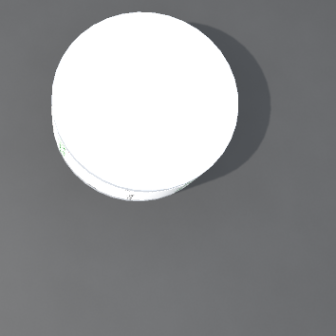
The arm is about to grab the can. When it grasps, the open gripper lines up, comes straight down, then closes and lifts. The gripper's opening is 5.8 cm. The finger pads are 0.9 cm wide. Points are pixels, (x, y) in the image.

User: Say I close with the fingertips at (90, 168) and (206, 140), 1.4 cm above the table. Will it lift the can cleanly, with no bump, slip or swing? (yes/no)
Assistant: no
